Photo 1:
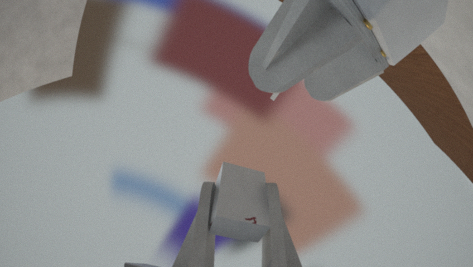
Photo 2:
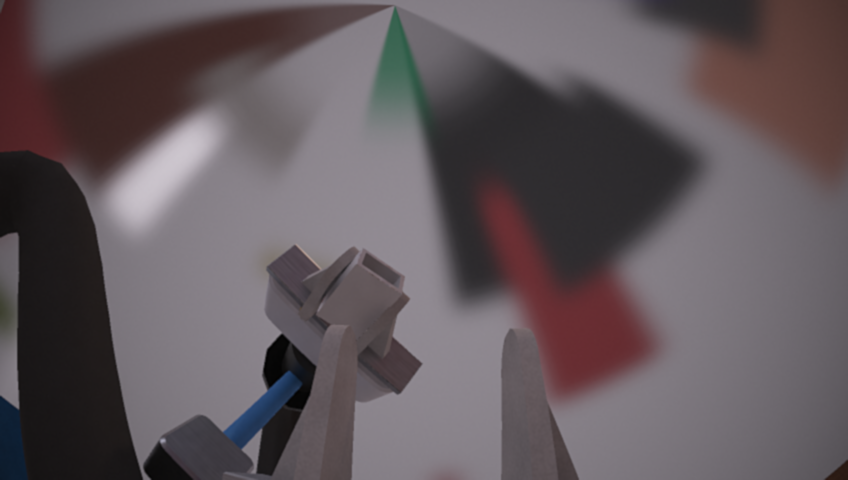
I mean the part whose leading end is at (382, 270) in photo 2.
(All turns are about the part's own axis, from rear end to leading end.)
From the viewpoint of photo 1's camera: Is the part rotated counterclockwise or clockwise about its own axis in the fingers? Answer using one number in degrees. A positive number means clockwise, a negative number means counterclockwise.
18
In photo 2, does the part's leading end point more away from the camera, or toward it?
toward
